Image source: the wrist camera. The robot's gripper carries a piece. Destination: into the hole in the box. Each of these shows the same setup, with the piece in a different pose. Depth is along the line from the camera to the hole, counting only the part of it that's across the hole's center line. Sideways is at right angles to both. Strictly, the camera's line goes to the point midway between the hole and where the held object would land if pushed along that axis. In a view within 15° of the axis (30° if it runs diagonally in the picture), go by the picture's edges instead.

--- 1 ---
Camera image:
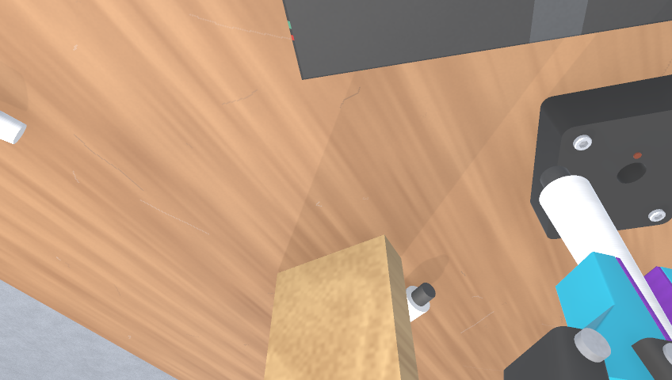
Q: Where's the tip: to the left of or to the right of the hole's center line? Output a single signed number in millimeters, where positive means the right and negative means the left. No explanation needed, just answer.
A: -16
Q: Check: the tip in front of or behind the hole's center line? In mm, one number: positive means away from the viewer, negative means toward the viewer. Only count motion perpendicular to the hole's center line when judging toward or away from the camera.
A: -23
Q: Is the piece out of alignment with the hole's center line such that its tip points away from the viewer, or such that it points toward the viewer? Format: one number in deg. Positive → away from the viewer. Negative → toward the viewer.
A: 0
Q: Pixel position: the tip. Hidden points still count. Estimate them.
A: (553, 175)

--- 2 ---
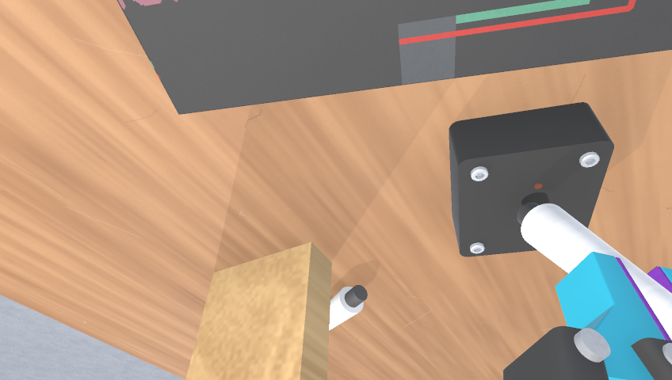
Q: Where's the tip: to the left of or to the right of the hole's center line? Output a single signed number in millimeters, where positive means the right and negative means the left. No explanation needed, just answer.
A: -3
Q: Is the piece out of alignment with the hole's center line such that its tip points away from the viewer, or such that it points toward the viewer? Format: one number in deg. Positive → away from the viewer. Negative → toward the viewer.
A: 19
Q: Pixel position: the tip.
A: (528, 213)
